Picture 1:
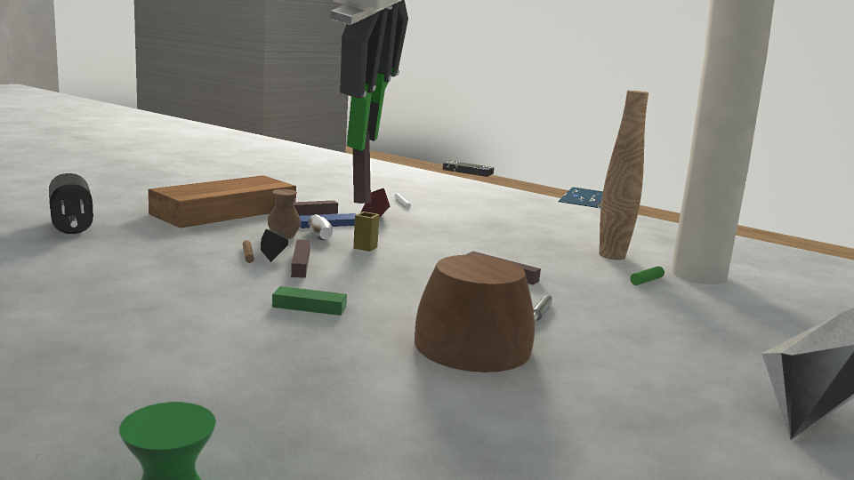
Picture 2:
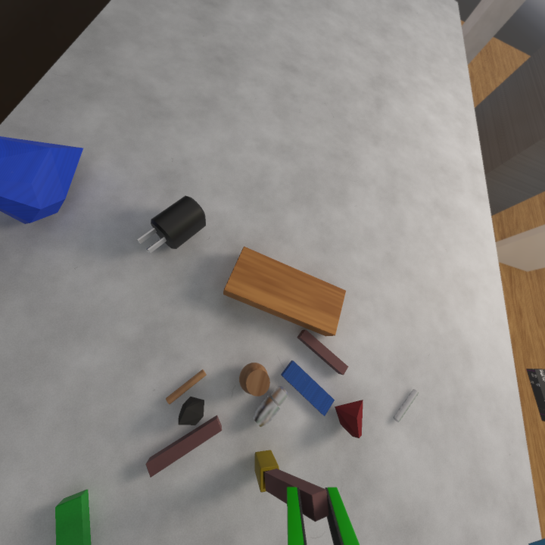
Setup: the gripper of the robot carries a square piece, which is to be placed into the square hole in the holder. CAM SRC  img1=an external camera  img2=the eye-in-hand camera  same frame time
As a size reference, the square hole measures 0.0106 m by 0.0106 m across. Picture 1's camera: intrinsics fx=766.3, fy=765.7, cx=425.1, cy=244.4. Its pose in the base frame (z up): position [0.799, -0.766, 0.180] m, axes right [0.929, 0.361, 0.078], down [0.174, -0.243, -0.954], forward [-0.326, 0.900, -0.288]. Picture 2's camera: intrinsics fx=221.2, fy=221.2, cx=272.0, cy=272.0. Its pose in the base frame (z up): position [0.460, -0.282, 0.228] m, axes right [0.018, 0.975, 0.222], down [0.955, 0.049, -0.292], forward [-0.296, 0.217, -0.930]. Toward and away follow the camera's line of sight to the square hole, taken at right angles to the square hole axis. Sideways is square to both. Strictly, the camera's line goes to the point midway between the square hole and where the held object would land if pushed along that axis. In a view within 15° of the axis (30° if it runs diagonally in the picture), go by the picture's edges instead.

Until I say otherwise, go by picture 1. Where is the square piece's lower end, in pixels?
(362, 202)

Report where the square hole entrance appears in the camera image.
(367, 214)

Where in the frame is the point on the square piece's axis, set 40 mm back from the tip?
(361, 151)

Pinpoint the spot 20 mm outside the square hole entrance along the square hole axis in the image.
(368, 189)

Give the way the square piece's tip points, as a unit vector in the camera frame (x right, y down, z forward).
[0.03, 1.00, -0.04]

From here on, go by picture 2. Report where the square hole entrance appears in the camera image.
(269, 478)

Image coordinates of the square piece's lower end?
(271, 479)

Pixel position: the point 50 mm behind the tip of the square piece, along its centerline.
(313, 501)

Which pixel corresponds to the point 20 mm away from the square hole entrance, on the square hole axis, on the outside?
(276, 496)

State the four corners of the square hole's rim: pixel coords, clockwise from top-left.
(262, 471), (276, 469), (277, 486), (263, 488)

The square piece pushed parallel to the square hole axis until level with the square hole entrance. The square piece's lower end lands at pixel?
(268, 472)

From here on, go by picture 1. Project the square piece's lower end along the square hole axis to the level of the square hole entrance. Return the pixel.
(361, 214)

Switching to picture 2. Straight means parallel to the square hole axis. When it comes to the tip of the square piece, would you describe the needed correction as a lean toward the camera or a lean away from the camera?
Toward

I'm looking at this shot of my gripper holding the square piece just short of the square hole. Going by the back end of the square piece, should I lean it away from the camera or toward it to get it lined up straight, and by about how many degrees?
Away from the camera, 5°

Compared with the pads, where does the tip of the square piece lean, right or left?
Left

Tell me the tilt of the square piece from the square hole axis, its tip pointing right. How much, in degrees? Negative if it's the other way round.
-19

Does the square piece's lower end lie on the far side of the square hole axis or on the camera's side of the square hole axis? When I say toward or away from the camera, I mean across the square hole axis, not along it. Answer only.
Camera's side

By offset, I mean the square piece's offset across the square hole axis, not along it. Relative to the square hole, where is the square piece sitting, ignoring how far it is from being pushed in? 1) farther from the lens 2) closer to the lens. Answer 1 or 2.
2
